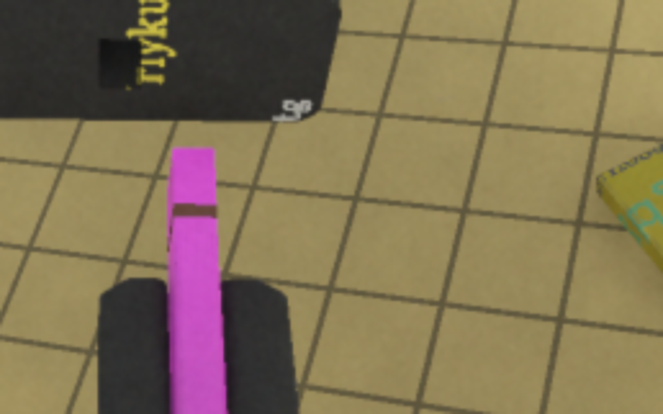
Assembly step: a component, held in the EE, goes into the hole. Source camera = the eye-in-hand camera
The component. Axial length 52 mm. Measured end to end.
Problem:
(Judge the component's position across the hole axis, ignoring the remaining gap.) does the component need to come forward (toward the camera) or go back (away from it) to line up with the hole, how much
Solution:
forward, 2 mm
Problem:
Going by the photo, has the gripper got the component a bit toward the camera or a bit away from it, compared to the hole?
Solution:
A bit away from the camera, 2 mm.
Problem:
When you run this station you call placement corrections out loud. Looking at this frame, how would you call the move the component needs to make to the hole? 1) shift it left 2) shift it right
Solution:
1
